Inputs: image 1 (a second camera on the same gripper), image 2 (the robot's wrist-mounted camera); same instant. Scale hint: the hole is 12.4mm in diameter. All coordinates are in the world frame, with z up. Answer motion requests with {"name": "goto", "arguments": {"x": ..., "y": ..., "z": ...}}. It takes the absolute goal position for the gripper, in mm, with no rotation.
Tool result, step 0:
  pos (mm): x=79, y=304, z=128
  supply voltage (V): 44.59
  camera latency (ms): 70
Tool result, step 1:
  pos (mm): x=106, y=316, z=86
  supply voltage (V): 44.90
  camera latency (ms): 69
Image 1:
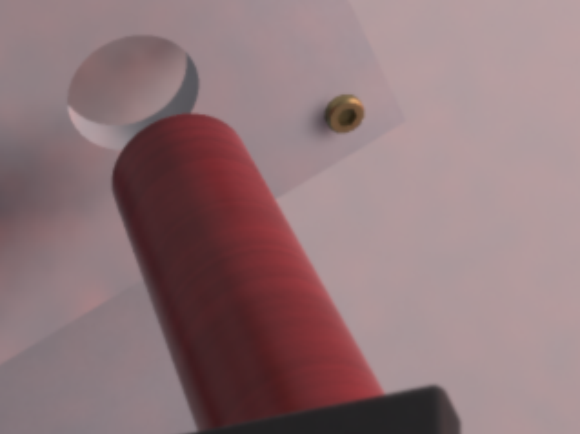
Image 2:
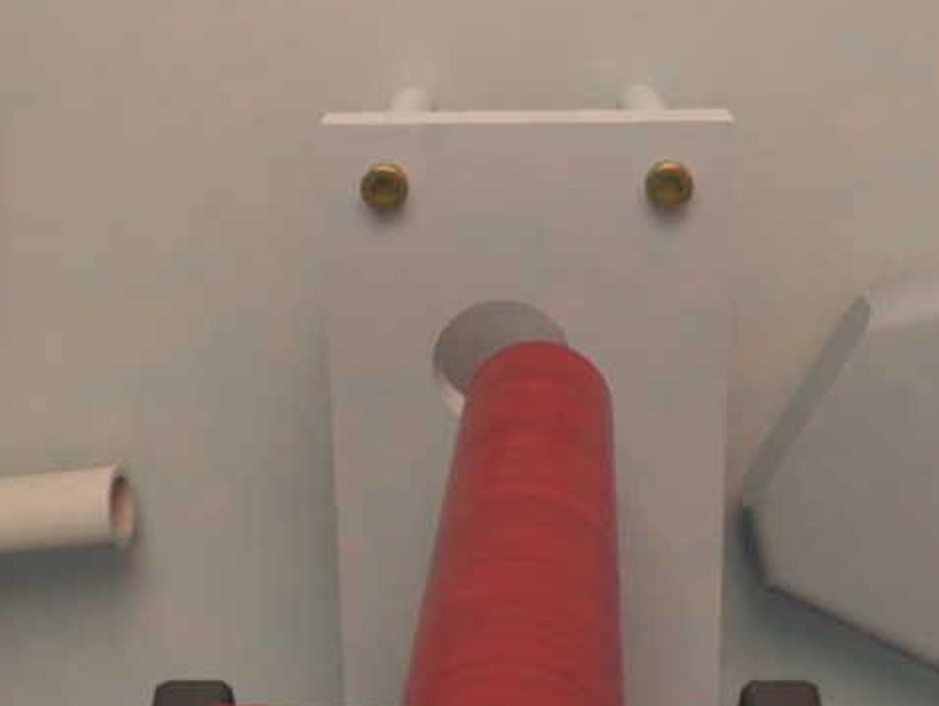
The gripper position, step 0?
x=79, y=304, z=128
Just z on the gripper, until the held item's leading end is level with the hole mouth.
{"name": "goto", "arguments": {"x": 106, "y": 316, "z": 76}}
